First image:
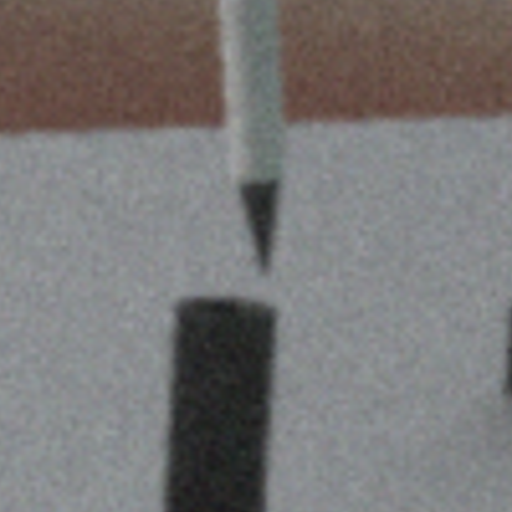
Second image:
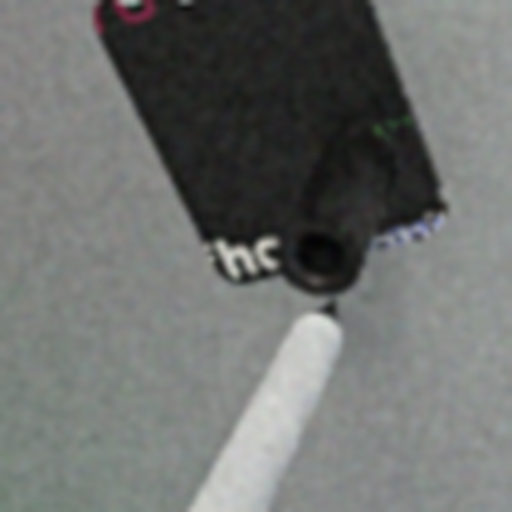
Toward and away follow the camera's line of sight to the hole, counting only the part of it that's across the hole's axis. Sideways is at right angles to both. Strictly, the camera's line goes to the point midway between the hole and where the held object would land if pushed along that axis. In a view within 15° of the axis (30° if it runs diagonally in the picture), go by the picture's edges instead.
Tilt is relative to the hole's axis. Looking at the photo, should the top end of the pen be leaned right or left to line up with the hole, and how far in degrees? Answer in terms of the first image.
Right, 7°
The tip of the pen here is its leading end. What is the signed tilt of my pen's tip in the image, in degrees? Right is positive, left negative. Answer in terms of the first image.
7°
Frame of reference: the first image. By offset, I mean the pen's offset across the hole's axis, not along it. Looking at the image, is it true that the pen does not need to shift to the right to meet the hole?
Yes
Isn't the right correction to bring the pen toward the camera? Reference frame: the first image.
Yes
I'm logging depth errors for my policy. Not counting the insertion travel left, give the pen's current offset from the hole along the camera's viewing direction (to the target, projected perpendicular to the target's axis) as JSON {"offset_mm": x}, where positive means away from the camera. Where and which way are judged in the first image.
{"offset_mm": 4}
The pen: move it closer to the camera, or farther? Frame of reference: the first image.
Closer
